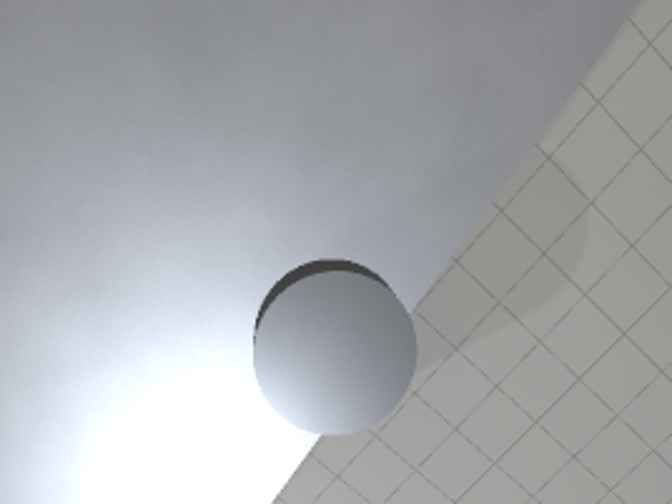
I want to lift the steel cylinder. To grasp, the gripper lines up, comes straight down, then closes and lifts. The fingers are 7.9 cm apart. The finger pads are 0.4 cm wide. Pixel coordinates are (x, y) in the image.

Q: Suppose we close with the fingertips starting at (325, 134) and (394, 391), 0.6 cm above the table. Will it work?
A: No
